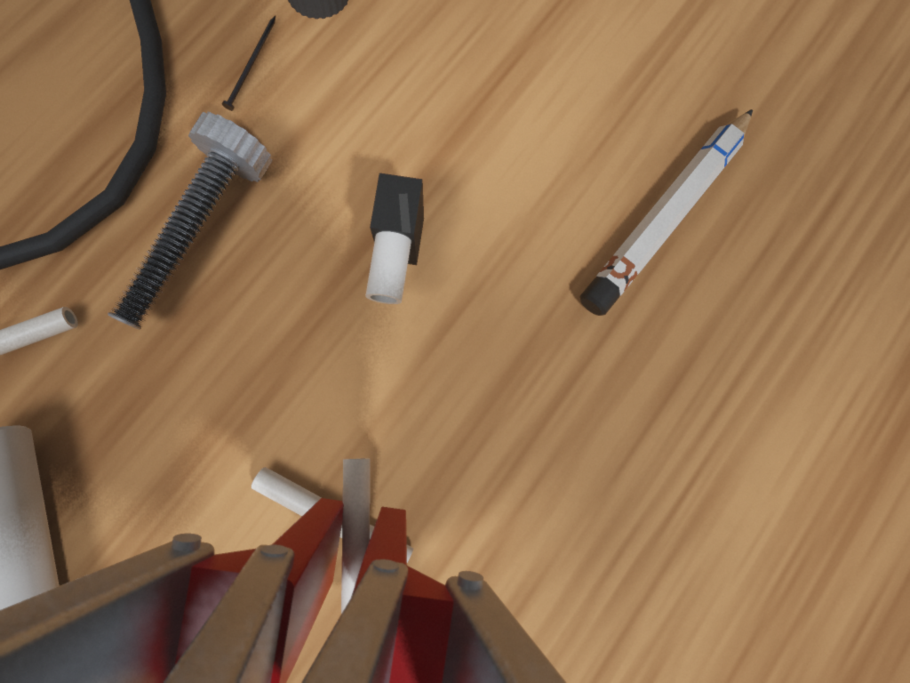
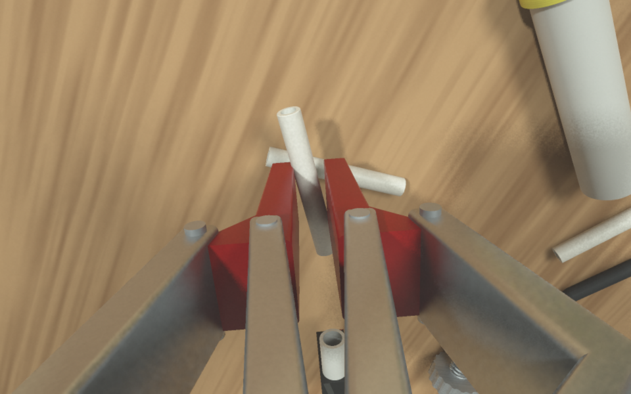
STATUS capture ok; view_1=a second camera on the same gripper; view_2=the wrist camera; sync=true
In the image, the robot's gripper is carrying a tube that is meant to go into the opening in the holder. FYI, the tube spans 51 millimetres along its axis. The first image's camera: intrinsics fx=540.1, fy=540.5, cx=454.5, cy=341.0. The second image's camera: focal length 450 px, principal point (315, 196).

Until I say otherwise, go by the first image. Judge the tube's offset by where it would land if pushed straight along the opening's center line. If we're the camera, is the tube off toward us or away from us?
toward us
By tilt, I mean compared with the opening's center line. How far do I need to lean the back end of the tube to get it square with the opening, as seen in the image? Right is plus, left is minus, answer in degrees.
-9°
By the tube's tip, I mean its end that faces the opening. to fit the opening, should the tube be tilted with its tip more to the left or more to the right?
right
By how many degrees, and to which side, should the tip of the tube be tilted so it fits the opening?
9° to the right
